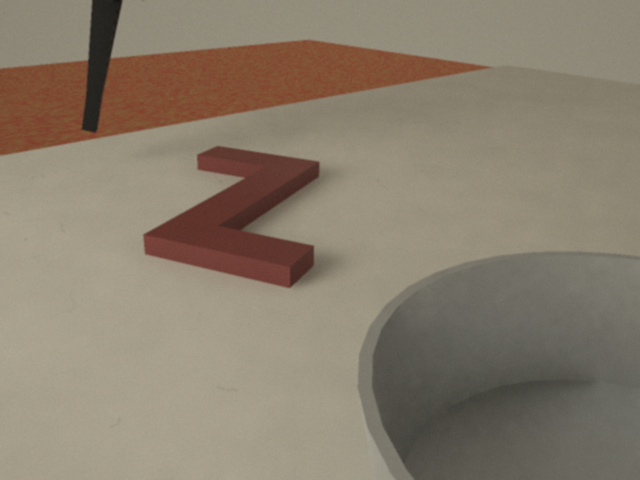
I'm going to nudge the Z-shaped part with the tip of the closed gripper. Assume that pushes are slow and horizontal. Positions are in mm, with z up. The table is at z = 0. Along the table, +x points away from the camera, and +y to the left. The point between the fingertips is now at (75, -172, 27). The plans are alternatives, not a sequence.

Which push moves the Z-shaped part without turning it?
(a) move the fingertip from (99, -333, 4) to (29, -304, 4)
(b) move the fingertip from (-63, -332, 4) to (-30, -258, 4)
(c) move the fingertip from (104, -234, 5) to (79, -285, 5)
(a)

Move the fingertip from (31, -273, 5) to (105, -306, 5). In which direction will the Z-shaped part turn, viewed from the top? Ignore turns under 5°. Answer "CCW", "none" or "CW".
CW

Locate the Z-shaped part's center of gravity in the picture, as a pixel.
(245, 200)
